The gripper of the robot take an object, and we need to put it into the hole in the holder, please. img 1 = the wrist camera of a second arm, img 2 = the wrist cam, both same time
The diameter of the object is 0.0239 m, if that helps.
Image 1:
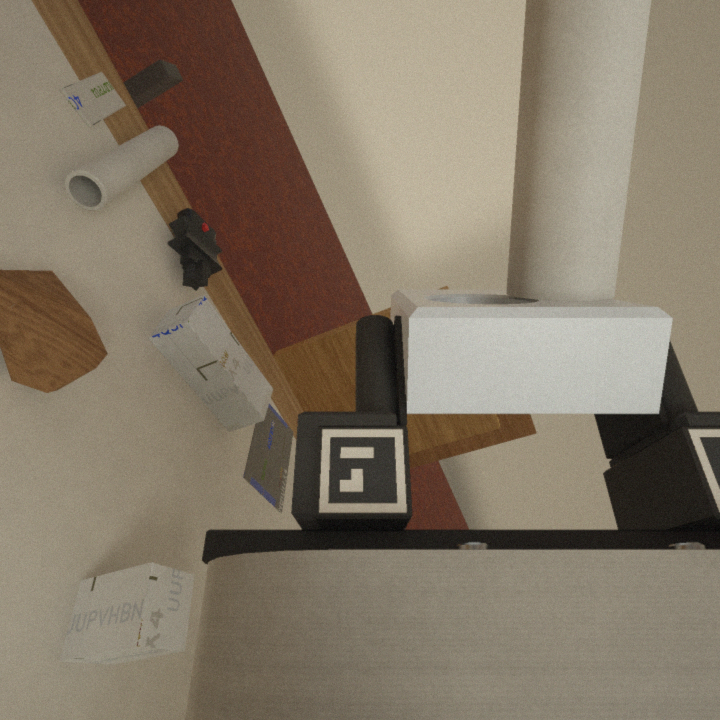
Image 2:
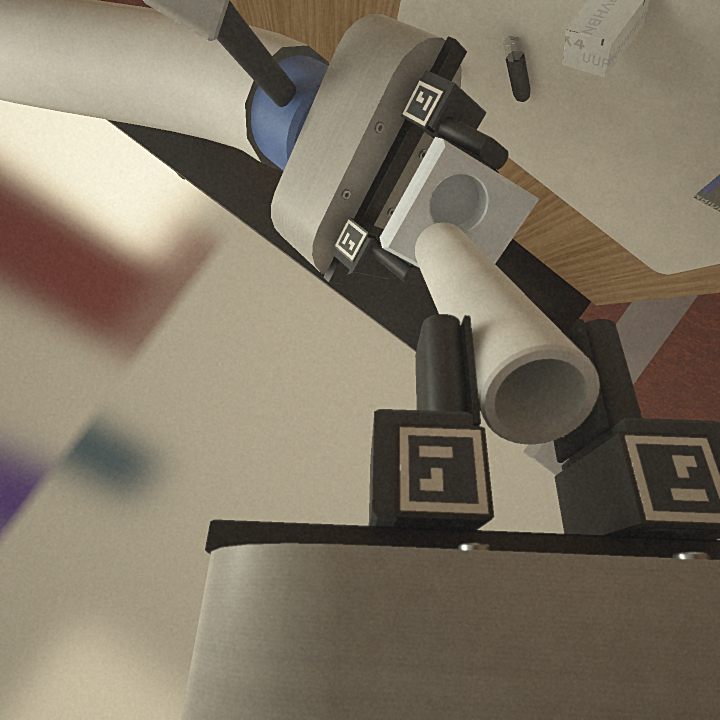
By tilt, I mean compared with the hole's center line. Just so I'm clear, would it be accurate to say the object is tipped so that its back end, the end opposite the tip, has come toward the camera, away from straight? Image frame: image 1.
Yes

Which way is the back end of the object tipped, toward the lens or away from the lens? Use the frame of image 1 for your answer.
Toward the lens

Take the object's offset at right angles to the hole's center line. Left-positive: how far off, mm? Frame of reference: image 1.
-18 mm

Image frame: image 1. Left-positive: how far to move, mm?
18 mm

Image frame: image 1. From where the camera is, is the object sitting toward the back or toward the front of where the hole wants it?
back

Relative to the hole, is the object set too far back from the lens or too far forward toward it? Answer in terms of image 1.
Too far back from the lens, 10 mm.

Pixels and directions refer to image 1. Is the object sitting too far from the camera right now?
Yes
